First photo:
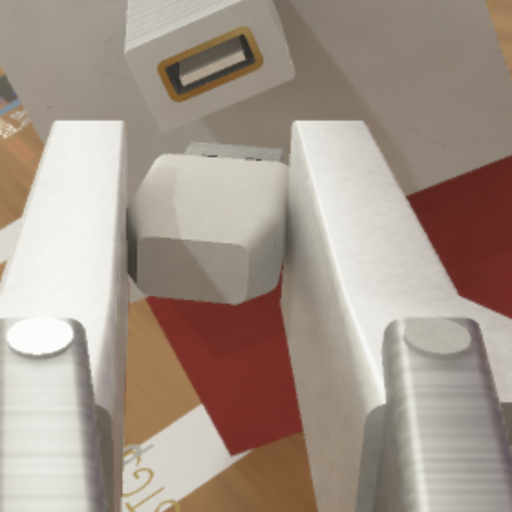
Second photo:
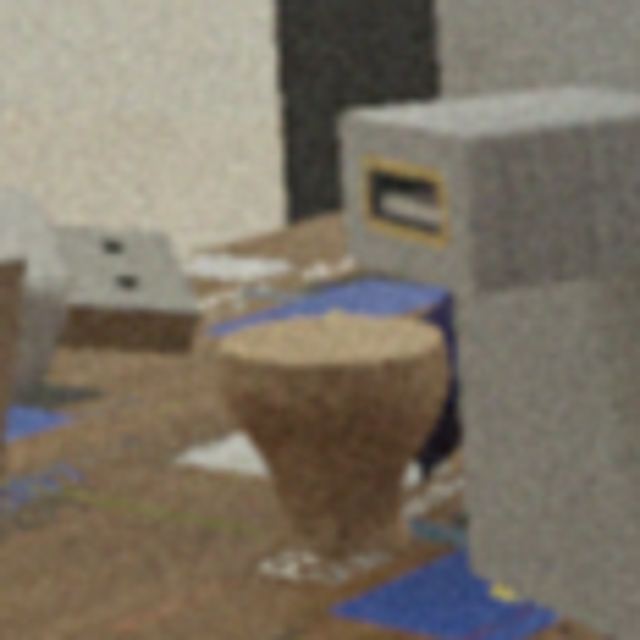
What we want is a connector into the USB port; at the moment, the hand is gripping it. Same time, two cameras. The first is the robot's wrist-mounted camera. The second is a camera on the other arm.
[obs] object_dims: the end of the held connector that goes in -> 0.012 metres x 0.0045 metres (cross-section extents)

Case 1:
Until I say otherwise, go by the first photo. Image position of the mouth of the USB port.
(210, 65)

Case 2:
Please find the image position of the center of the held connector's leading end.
(236, 161)

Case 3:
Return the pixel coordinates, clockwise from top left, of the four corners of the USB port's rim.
(163, 67), (244, 32), (256, 62), (177, 96)

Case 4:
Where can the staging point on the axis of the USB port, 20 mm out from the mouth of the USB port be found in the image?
(216, 120)

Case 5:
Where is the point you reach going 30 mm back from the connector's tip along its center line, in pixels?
(197, 257)

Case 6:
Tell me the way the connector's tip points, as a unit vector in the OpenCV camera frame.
[0.20, -0.39, 0.90]

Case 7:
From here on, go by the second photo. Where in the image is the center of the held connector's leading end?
(179, 292)

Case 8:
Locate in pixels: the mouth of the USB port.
(403, 200)

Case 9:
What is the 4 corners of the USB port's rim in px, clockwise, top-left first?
(366, 166), (439, 181), (442, 237), (369, 218)

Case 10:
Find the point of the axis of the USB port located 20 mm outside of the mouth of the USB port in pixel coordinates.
(199, 227)

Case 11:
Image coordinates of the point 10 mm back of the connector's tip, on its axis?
(65, 284)

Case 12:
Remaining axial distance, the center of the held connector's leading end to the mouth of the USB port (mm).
22.4 mm

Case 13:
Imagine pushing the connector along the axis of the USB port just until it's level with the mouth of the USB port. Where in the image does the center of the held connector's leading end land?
(409, 260)

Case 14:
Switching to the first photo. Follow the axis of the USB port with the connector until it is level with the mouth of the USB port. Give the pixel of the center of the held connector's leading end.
(226, 95)

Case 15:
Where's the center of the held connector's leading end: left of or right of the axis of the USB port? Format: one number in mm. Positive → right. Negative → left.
1.8

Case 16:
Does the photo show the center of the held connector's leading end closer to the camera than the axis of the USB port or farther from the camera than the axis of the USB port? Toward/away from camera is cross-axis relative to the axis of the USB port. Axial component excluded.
farther

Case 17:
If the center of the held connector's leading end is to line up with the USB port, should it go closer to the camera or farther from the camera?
closer

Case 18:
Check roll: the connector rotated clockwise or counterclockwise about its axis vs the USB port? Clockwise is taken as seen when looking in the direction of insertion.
clockwise

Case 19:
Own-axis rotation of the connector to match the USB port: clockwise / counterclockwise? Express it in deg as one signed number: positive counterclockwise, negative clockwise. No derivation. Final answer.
25

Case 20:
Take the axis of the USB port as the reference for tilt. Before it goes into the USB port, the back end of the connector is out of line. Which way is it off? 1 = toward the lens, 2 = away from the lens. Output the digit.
1

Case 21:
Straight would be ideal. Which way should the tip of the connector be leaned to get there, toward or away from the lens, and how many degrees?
Toward the lens, 7°

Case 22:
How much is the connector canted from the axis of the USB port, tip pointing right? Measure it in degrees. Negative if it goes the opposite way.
10

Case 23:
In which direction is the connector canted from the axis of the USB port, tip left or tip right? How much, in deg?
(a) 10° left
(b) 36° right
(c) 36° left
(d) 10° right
d

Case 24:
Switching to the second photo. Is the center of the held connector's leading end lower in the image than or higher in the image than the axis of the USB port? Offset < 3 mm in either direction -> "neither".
lower

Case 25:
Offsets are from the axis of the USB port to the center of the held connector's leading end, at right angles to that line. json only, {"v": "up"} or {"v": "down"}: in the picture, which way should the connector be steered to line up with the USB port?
{"v": "up"}

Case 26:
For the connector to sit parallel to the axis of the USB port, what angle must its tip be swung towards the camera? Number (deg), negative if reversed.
-6

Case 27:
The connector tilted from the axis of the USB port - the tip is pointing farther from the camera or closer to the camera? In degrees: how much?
closer, 6°
